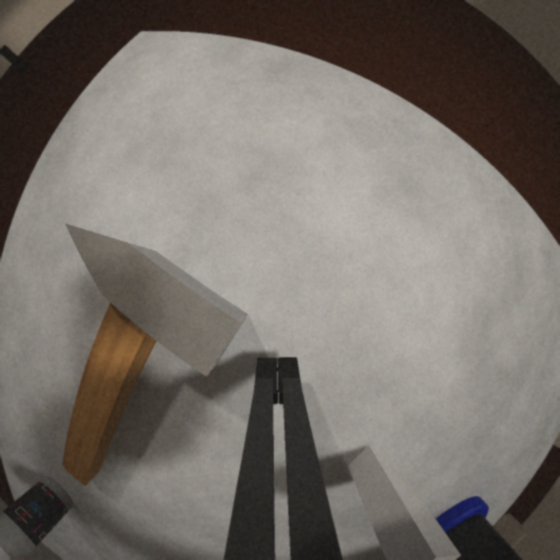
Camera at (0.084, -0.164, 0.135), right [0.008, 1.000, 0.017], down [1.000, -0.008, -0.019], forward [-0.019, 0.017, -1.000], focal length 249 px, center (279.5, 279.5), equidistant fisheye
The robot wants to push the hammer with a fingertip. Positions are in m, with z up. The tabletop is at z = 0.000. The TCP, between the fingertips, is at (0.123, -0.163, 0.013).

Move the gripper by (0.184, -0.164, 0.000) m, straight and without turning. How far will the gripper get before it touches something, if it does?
All the way

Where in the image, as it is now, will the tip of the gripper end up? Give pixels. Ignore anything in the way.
(107, 518)

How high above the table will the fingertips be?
0.013 m

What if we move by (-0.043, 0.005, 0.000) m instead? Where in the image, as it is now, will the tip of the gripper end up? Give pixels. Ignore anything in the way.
(287, 276)

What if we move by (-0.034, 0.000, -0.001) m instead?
(276, 296)

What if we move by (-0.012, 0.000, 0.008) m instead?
(277, 342)
